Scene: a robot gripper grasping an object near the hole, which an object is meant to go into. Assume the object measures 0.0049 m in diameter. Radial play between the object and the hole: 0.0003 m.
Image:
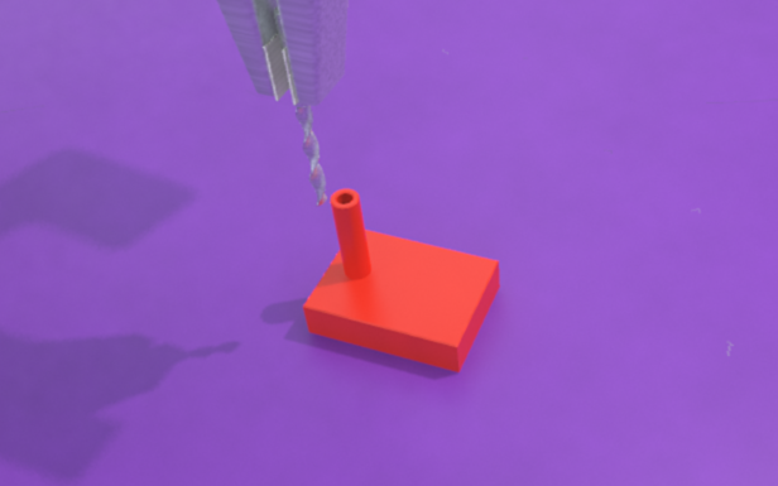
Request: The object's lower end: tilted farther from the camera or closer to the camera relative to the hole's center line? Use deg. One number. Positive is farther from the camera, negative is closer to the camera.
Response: 0
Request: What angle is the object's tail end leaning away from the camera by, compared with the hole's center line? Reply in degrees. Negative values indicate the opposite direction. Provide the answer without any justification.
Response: 0
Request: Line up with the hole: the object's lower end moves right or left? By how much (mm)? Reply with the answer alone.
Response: Right, 7.4 mm
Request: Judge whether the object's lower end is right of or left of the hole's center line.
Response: Left
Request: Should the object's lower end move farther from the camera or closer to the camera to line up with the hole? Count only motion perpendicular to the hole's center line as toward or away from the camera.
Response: Farther
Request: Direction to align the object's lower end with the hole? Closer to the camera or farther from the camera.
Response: Farther
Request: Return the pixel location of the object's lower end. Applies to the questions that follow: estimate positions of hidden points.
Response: (321, 201)
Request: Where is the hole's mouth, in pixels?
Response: (344, 197)
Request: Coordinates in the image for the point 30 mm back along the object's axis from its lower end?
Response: (306, 125)
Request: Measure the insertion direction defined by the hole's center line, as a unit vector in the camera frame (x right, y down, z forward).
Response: [0.03, 0.70, 0.72]
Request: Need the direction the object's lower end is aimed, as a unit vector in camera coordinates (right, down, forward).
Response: [0.03, 0.70, 0.71]
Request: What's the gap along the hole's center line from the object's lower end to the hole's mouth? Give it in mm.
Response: 10.1 mm
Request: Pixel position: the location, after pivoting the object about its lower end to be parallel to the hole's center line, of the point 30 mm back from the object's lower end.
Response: (305, 125)
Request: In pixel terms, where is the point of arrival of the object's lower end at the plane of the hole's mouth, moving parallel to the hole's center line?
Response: (326, 224)
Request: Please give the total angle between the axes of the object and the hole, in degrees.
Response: 0°
